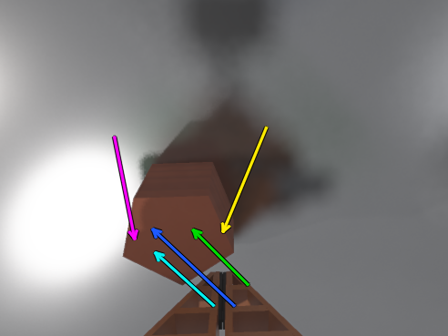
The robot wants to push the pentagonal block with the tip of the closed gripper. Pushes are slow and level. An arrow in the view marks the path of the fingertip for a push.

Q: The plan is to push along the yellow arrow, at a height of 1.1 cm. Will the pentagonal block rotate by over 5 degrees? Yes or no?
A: Yes
